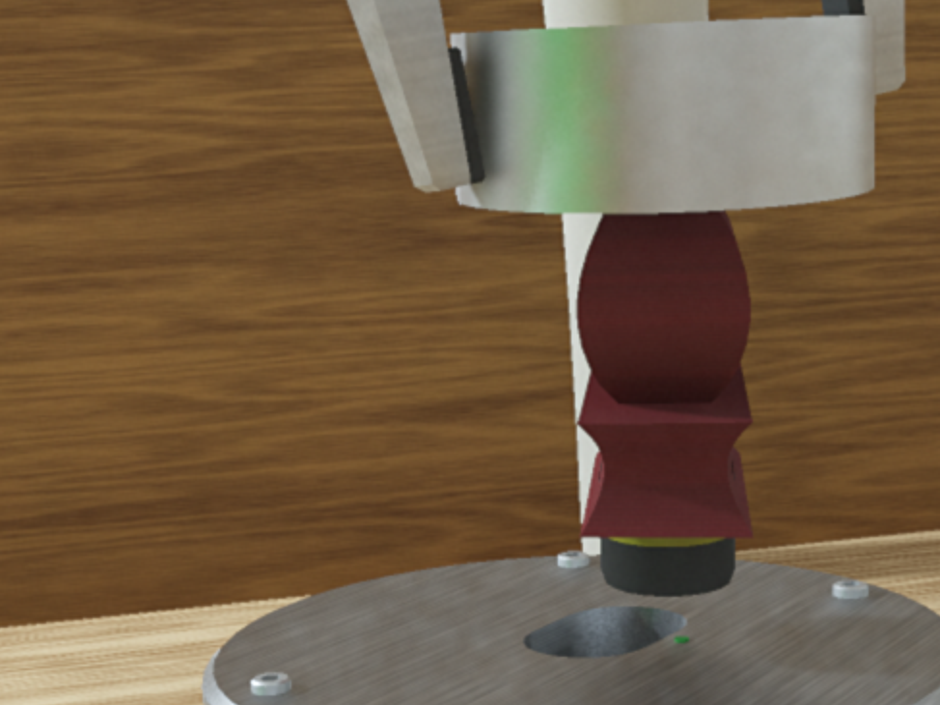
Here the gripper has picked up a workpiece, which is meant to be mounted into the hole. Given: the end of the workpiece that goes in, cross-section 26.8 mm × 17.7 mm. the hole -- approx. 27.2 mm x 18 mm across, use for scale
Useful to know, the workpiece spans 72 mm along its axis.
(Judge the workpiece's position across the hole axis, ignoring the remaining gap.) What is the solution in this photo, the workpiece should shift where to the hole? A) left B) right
A
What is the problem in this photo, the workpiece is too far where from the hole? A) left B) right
B
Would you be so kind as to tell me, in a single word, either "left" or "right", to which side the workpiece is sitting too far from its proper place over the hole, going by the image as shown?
right
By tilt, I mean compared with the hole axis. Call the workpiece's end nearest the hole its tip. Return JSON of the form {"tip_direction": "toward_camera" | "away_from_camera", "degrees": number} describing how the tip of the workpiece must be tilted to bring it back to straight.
{"tip_direction": "toward_camera", "degrees": 3.4}
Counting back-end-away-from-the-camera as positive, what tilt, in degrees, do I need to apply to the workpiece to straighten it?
3.4 degrees
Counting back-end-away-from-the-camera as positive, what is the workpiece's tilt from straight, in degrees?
-3.4 degrees
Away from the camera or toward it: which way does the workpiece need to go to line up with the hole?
away
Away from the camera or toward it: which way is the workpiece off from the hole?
toward
